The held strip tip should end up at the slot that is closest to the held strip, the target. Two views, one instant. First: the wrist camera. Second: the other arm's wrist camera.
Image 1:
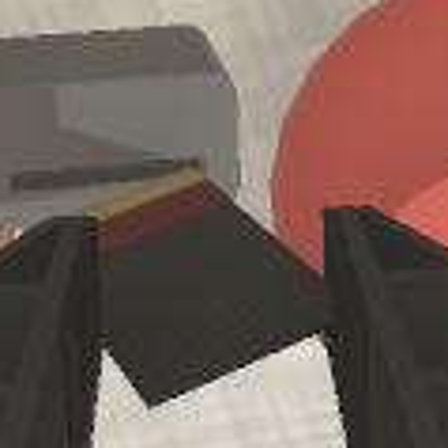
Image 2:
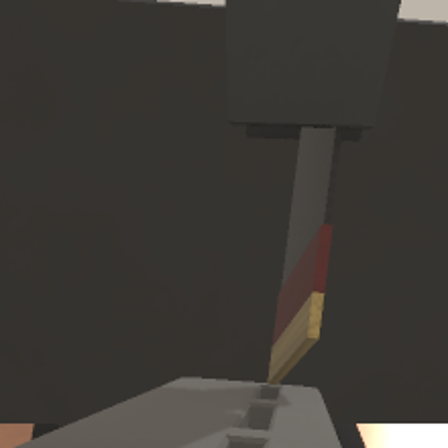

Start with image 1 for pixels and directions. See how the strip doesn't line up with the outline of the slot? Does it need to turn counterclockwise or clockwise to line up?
clockwise
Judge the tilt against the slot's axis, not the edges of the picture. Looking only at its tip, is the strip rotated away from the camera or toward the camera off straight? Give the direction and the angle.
Toward the camera, 3°
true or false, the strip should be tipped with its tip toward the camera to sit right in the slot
false
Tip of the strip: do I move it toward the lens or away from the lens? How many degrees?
Away from the lens, 3°
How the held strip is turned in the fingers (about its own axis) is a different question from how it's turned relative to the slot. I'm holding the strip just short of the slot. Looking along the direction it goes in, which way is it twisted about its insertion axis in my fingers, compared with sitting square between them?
Counterclockwise
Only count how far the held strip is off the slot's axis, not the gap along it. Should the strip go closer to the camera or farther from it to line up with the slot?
Closer
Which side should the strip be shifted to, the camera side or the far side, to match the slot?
The camera side, 1.8 mm.
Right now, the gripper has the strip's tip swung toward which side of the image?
Left
